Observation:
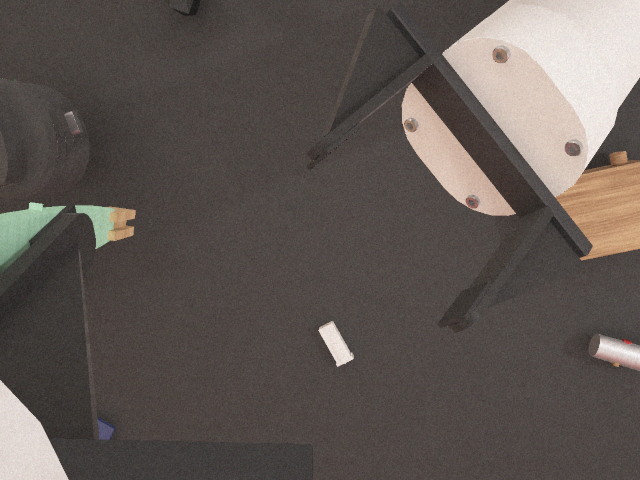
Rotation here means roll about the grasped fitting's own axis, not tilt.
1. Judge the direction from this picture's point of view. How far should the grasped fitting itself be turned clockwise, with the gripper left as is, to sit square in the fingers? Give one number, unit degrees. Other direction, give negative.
-7
